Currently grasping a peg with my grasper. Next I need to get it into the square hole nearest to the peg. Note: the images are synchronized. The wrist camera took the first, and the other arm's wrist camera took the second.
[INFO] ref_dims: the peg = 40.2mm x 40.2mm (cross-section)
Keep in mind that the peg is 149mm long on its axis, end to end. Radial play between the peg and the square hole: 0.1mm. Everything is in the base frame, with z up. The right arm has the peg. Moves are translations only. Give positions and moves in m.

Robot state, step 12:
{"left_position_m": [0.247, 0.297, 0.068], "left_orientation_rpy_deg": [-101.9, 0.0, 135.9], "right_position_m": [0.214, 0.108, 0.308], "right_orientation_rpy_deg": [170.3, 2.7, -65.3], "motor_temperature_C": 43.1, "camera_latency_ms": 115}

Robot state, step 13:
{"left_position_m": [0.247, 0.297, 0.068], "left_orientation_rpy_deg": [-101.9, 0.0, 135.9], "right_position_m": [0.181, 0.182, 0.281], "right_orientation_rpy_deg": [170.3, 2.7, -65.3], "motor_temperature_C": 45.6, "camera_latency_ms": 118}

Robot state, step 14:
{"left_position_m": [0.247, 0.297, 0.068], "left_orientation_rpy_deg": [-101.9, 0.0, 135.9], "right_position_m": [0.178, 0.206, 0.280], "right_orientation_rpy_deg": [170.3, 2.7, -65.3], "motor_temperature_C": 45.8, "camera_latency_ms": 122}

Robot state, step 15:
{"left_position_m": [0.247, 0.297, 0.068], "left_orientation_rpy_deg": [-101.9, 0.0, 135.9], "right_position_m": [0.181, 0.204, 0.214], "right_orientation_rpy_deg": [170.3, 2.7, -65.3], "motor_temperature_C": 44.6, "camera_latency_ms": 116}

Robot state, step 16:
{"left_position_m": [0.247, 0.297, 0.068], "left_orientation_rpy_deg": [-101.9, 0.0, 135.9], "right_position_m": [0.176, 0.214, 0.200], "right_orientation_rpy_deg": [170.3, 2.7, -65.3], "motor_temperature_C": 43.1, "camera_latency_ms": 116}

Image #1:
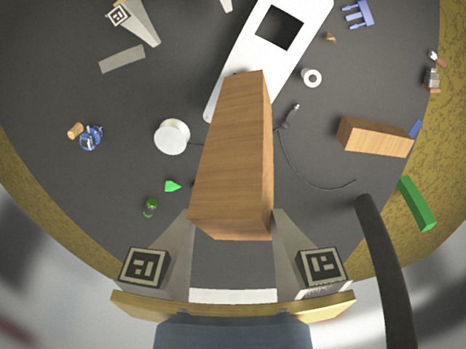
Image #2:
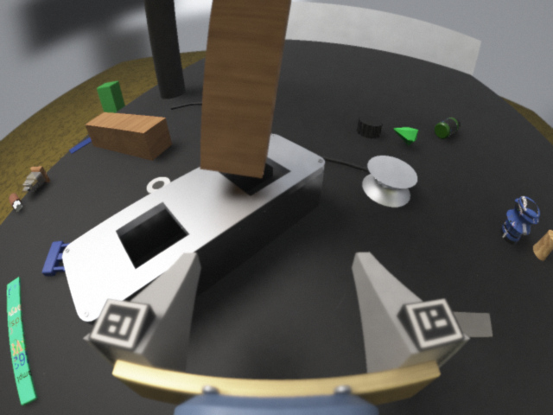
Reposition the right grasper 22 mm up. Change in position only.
[0.000, 0.000, 0.022]
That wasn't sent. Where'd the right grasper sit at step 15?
[0.181, 0.204, 0.214]
